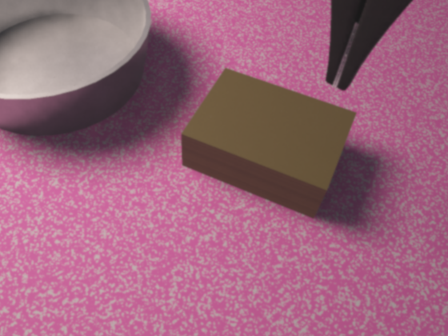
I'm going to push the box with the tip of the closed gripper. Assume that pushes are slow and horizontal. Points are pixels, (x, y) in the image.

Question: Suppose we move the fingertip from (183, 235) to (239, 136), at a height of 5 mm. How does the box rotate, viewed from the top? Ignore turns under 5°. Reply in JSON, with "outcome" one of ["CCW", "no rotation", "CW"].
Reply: {"outcome": "CW"}
